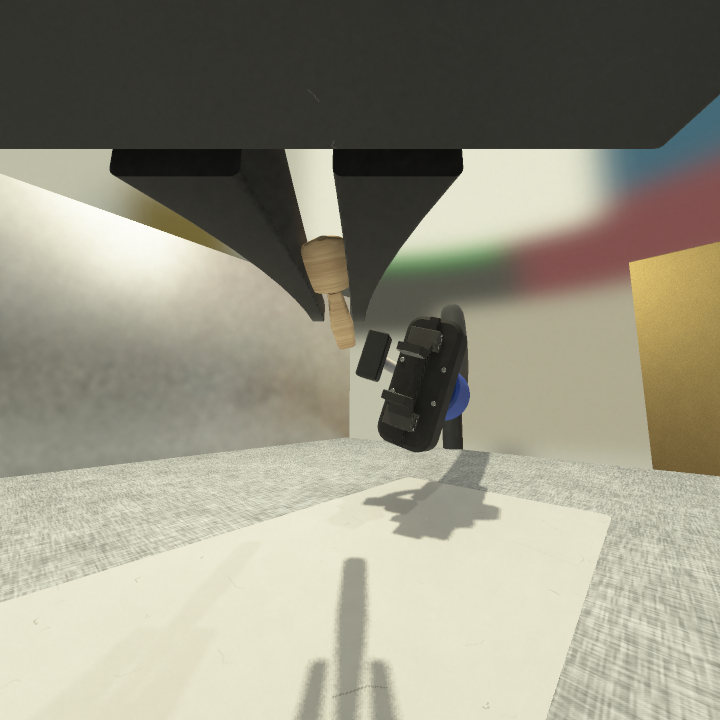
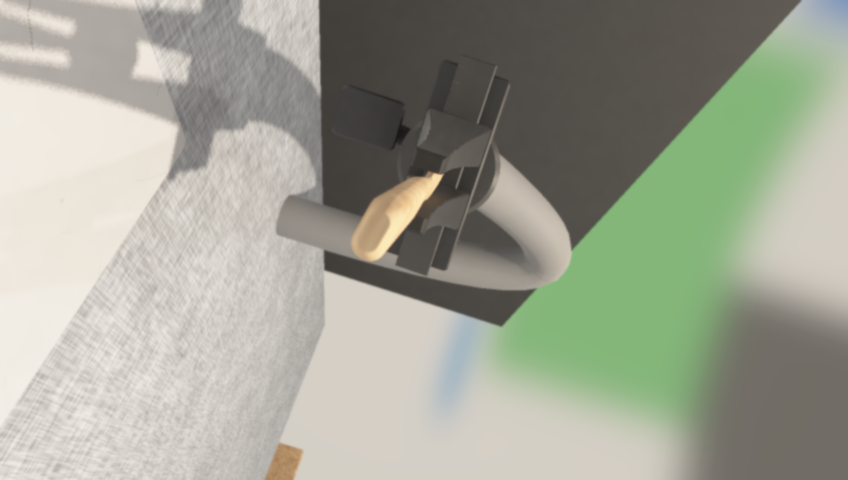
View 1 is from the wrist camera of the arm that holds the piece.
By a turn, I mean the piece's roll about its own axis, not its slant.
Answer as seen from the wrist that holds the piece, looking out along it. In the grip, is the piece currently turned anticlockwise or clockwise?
anticlockwise
